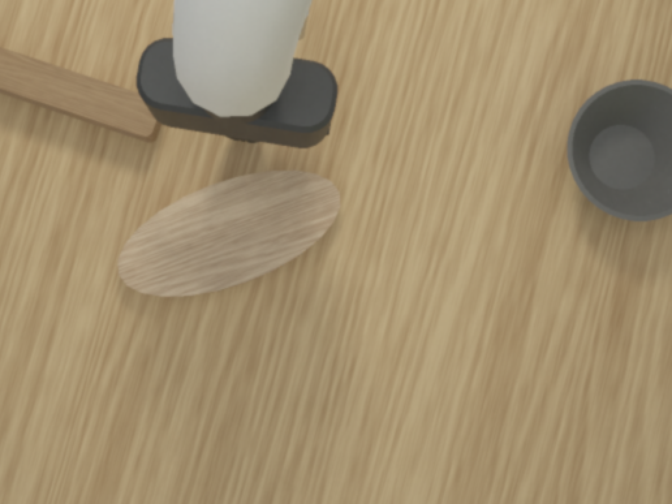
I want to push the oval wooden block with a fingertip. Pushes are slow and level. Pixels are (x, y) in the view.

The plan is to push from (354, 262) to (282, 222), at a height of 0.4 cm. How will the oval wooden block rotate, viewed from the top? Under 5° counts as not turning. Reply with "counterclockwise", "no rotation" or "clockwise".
counterclockwise
